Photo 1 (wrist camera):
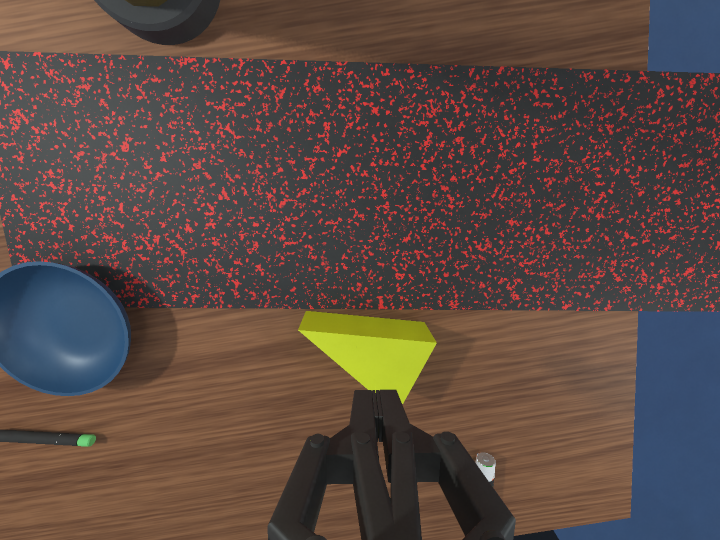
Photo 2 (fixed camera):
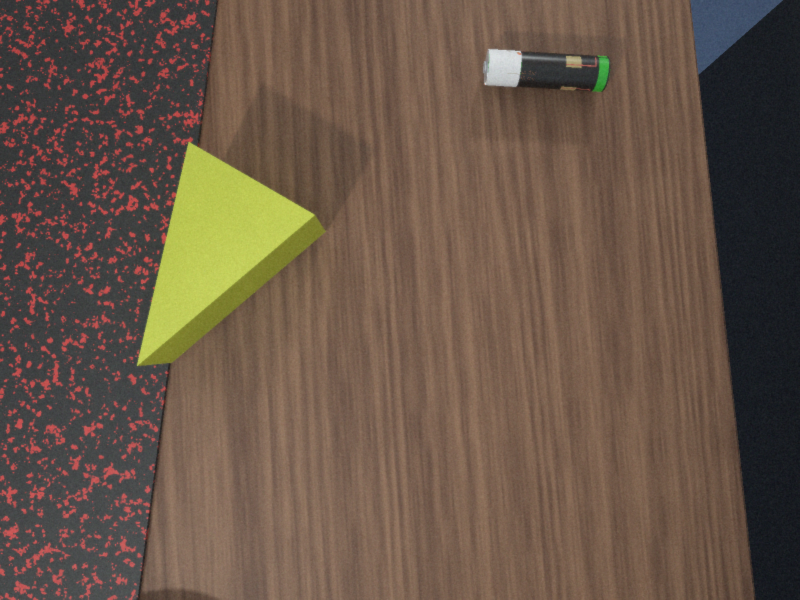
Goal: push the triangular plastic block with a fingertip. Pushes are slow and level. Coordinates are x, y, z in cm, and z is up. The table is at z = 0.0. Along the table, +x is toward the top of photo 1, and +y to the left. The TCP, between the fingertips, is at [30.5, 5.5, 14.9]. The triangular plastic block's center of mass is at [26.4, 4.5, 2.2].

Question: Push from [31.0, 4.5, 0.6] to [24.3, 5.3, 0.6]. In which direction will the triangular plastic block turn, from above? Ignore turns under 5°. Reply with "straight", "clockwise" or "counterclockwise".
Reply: counterclockwise
